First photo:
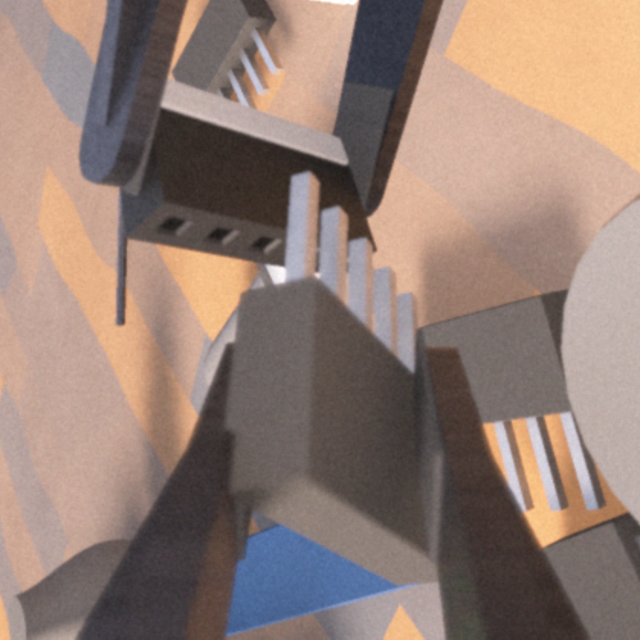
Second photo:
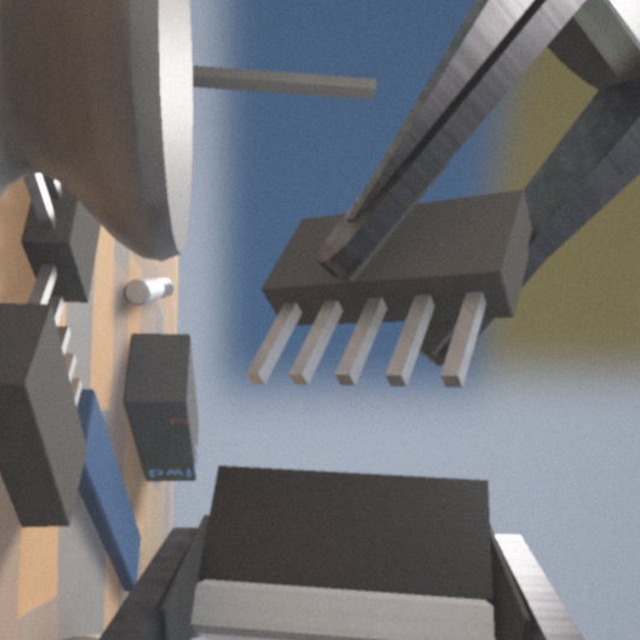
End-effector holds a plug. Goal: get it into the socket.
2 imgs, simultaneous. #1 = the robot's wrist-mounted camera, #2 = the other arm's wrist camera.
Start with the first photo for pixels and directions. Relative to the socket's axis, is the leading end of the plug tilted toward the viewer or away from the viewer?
Away

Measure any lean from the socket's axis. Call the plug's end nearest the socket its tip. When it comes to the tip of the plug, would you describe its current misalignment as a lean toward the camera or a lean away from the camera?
Away

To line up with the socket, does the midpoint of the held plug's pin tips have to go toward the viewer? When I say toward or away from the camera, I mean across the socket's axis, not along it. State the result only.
No

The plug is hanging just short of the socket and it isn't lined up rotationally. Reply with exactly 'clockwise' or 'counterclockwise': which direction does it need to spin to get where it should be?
counterclockwise

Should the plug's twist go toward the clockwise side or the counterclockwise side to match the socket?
counterclockwise

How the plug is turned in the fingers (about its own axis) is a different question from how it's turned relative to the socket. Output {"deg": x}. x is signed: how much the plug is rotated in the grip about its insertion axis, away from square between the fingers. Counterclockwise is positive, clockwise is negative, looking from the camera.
{"deg": 26}

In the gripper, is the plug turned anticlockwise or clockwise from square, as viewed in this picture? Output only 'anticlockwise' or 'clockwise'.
anticlockwise

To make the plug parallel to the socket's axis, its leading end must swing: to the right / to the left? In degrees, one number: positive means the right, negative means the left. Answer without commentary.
-16
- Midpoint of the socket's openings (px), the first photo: (263, 245)
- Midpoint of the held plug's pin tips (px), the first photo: (361, 244)
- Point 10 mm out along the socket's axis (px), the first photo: (277, 306)
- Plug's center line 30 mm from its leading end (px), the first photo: (359, 484)
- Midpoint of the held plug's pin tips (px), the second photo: (345, 380)
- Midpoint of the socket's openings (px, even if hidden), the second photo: (352, 482)
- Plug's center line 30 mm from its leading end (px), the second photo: (401, 246)
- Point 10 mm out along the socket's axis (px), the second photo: (356, 425)
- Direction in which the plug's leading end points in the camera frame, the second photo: [-0.33, 0.74, -0.59]
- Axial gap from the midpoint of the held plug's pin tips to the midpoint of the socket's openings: 9.4 mm
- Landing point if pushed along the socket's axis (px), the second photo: (339, 440)
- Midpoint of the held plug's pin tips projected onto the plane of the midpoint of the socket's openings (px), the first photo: (342, 185)

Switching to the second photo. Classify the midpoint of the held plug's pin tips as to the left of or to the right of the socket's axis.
Left

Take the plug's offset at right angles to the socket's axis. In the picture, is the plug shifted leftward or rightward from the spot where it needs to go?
It's shifted leftward.
